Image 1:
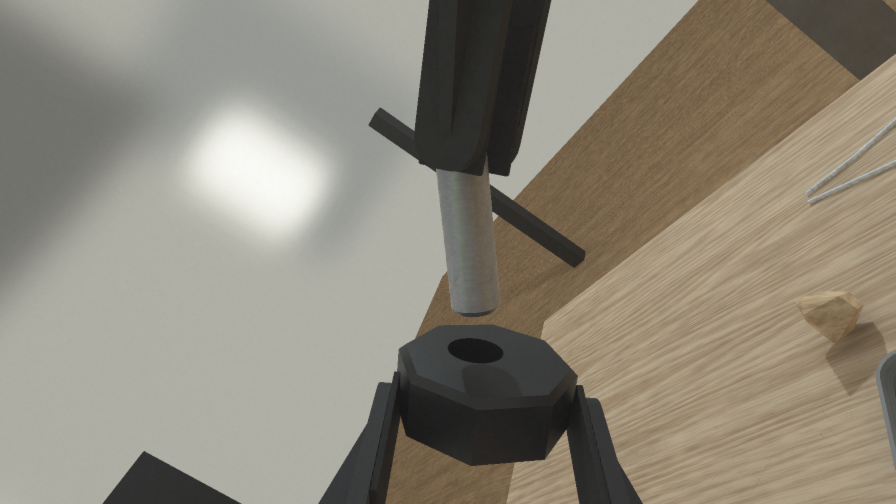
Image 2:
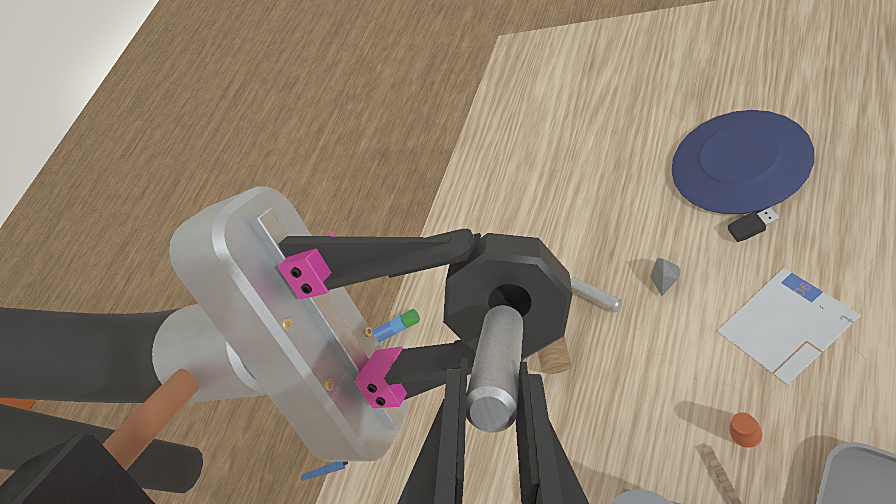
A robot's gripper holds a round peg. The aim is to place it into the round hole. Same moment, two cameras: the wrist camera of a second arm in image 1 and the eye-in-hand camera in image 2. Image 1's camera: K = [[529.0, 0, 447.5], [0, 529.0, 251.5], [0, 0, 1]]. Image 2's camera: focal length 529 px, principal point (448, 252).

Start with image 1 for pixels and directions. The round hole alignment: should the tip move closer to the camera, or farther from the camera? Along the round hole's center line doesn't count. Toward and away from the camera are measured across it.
Farther
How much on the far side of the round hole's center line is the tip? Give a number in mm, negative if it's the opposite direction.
-1
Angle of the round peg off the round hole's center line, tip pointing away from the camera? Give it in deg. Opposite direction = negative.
-2
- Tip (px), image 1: (476, 311)
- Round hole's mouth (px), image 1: (475, 350)
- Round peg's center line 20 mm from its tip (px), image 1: (468, 234)
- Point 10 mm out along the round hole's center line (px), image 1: (479, 315)
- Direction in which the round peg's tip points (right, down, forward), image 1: [0.11, 0.97, 0.21]
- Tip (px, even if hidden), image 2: (503, 321)
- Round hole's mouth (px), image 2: (509, 302)
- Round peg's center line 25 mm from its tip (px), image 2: (498, 358)
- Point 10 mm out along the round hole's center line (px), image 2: (509, 319)
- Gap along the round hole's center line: 12 mm
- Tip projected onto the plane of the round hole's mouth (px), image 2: (504, 301)
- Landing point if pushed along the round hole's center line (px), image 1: (472, 352)
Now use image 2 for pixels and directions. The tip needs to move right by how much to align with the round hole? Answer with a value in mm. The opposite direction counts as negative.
2
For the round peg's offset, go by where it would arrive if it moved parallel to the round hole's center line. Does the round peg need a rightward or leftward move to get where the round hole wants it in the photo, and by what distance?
Rightward, 2 mm
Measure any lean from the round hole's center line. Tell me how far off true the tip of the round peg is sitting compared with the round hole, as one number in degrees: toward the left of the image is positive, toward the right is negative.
-2°
